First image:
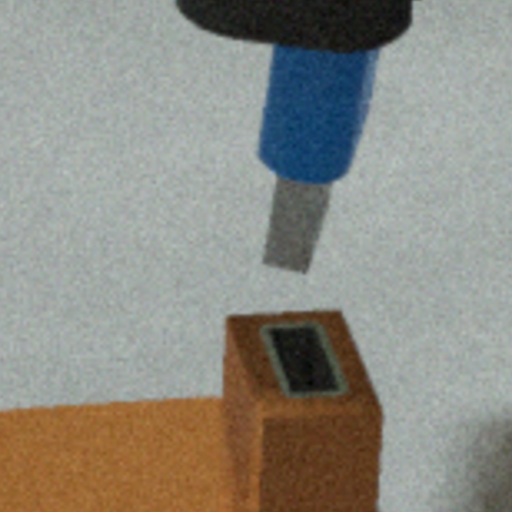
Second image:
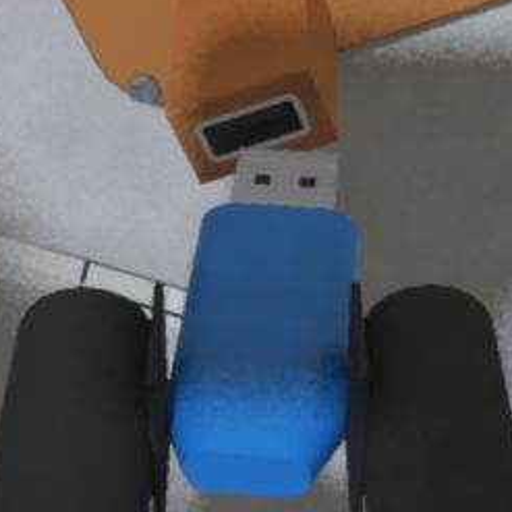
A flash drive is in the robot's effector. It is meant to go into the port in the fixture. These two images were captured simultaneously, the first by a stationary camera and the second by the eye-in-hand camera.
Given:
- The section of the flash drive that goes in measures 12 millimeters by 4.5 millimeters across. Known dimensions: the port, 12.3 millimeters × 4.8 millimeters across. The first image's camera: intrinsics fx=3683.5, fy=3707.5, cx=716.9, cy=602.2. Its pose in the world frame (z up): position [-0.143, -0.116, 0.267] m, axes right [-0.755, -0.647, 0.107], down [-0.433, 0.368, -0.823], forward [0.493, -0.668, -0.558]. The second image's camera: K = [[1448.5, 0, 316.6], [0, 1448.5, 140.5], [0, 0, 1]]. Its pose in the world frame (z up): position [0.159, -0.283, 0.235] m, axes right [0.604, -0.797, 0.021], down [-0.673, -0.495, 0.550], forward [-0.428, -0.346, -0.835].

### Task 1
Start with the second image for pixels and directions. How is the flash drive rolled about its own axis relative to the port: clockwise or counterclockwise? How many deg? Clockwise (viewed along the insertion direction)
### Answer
clockwise, 21°
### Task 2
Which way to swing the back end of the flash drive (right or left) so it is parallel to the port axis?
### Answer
right
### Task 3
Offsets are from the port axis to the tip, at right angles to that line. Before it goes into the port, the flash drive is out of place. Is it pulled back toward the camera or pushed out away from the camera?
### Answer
Pulled back
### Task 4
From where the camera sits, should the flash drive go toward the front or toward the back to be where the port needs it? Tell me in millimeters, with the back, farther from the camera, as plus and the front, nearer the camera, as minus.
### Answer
+2.1 mm
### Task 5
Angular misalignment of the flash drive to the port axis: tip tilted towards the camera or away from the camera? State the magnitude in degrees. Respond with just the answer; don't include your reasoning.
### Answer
towards, 7°
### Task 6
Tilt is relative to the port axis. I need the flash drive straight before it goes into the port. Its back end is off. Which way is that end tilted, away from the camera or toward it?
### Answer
Away from the camera.
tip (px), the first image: [295, 236]
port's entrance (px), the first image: [303, 359]
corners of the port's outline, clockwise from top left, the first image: [266, 329], [314, 326], [340, 391], [291, 394]
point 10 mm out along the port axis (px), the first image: [308, 270]
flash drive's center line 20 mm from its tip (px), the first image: [324, 62]
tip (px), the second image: [289, 163]
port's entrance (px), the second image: [252, 128]
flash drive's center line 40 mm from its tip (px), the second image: [253, 426]
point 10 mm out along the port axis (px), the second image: [251, 173]
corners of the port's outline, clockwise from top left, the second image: [200, 128], [291, 98], [304, 128], [215, 157]
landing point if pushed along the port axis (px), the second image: [289, 115]
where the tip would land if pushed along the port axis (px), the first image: [290, 333]
